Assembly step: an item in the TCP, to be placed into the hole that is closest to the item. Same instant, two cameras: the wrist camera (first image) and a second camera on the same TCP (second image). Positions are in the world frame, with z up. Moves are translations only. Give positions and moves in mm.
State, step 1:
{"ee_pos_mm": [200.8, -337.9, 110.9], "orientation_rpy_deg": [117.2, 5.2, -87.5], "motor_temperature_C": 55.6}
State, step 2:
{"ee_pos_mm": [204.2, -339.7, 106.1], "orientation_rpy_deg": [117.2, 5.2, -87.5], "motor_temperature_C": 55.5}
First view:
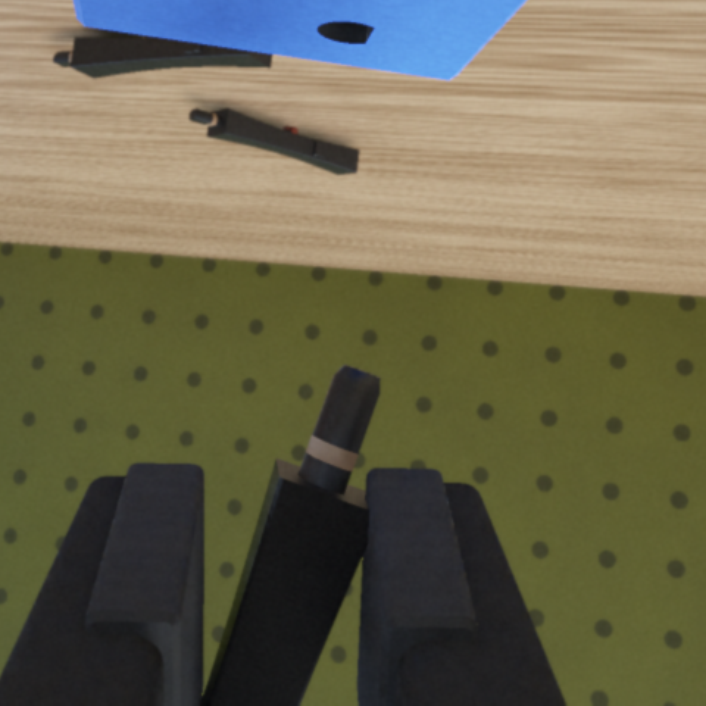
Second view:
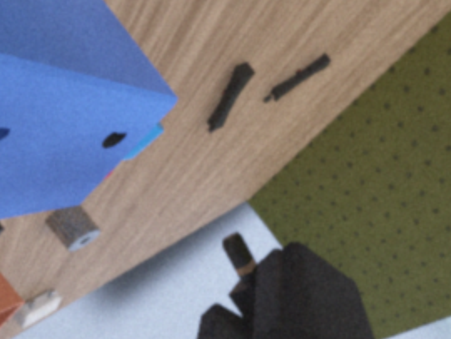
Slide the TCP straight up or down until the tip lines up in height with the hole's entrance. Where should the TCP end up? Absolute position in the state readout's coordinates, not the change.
[204.2, -339.7, 78.3]

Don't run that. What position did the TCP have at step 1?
[200.8, -337.9, 110.9]
